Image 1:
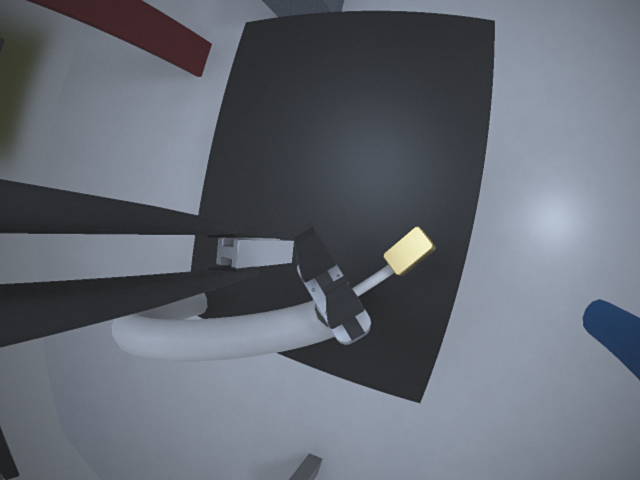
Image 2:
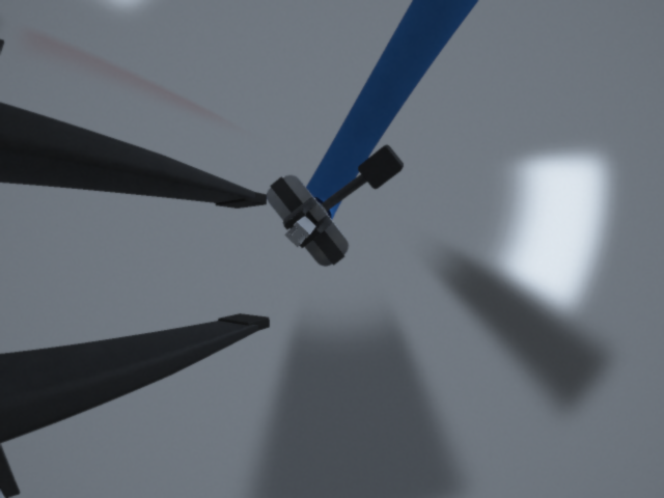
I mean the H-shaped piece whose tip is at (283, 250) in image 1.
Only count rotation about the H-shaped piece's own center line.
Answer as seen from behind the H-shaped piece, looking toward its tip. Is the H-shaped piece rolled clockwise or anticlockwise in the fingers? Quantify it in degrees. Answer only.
Clockwise, 8 degrees

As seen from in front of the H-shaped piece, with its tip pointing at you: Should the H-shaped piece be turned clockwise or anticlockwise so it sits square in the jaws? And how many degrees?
Clockwise, 8 degrees

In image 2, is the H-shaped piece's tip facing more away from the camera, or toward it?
Toward

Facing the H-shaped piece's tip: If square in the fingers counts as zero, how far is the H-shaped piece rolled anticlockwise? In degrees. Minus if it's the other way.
+8
